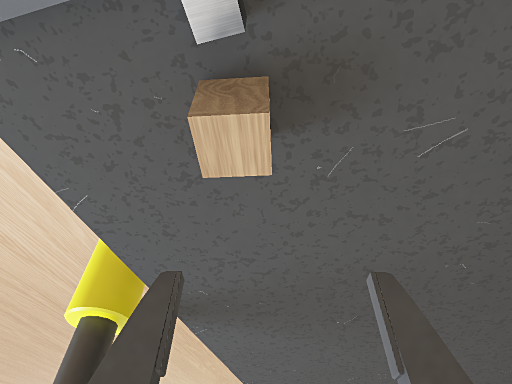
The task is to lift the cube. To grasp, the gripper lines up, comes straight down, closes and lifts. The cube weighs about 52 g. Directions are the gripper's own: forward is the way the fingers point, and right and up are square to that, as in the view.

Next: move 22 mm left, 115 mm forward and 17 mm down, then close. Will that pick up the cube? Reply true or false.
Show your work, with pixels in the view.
Open fingertips: (186, 135) and (287, 135)
Their height above the table: 16 mm
Way in: clear.
The fingers overlap it by 29 mm from their tips.
Width at the pads: 44 mm
Once gripped, the pads press on it head-on.
Weight: about 52 g
Center of mass: (235, 127), 11 mm horizontally from the middle of where it's gripped
The pads can hold that.
Answer: true

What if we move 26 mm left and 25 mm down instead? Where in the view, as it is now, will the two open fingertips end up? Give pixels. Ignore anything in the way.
(135, 304) and (293, 305)

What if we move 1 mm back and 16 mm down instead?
(190, 297) and (358, 298)

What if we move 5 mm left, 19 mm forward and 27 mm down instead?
(189, 267) and (332, 268)

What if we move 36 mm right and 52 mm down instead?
(275, 330) and (416, 331)

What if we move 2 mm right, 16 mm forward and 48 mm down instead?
(209, 294) and (341, 295)

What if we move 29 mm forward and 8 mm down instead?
(198, 227) and (347, 227)

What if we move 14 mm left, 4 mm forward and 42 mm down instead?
(171, 312) and (314, 313)

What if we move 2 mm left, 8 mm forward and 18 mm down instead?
(189, 279) and (348, 280)
